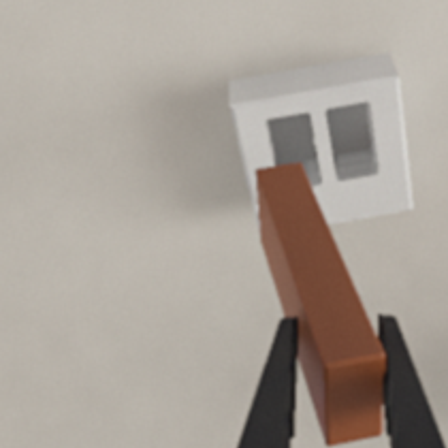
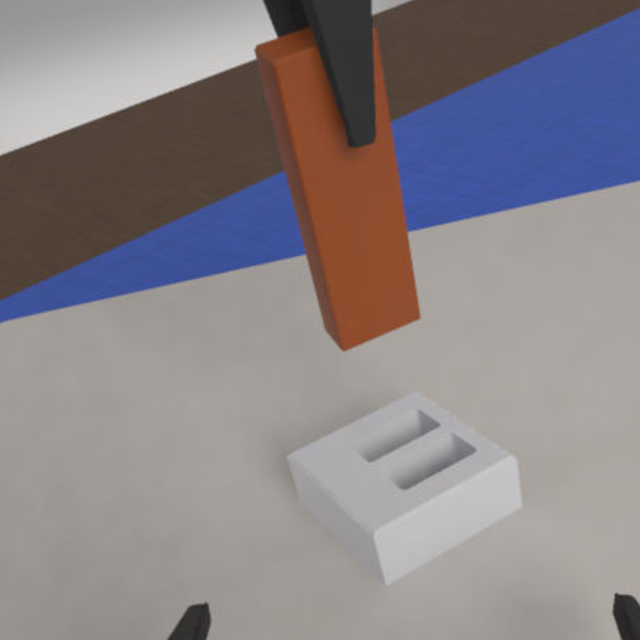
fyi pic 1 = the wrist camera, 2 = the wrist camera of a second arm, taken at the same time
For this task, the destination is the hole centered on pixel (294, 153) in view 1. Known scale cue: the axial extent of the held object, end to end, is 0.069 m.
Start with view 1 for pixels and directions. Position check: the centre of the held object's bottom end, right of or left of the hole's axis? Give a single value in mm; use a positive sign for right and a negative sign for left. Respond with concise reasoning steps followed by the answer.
Tip at (280, 202), hole at (294, 153)
Gap along the axis ≈ 29.0 mm
Pushed straight in, it lands at (273, 146)
Its miss has a component of 20.0 px left
Scale that way ≈ 3.68 px/mm
Offset = 20.0 / 3.68 = 5.4 mm
Answer: -5.4
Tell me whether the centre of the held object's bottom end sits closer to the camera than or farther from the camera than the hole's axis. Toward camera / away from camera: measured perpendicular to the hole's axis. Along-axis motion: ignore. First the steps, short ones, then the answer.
View 1: tip at (280, 202), hole at (294, 153)
View 2: tip at (373, 325), hole at (394, 434)
Let g be the gap along the axis, d the offset away from view 1's camera, and s the offset to the right in view 1
s ≈ -5.4 mm
In view 1 it looks 11.2 mm out along the axis: 0.48 g + 0.88 d + 0.02 s = 11.2
In view 2 it looks 27.6 mm out along the axis: 0.83 g - 0.22 d - 0.51 s = 27.6
Solving: g = 29.1 mm, d = -3.0 mm
Answer: closer
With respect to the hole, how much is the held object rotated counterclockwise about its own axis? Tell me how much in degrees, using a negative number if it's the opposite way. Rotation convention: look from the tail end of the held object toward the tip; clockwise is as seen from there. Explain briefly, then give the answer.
Across its tip, its midline runs from (260, 205) to (299, 199)
Matched to the hole, that would run from (260, 207) to (299, 197)
So it's rolled about 7° clockwise
Answer: -7
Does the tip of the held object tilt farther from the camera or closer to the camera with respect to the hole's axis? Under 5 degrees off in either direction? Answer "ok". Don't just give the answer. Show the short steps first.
If it were straight, the held object would be seen about 32° from end-on
It's seen about 35° from end-on
Its tail end leans 35 - 32 = 3° farther from the camera, so its tip points closer to the camera
Answer: ok
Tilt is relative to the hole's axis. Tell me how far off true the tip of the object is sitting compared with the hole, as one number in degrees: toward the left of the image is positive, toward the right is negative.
8°
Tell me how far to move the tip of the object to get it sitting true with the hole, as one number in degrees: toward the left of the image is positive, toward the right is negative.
-8°
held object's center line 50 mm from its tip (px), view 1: (330, 337)
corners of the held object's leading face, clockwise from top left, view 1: (257, 169), (298, 163), (301, 233), (262, 239)
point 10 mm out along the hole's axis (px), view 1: (297, 171)
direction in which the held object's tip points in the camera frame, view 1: [-0.26, -0.57, 0.78]
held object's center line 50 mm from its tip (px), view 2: (333, 129)
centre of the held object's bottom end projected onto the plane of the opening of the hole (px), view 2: (393, 421)
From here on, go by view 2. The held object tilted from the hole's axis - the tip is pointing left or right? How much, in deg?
0 degrees
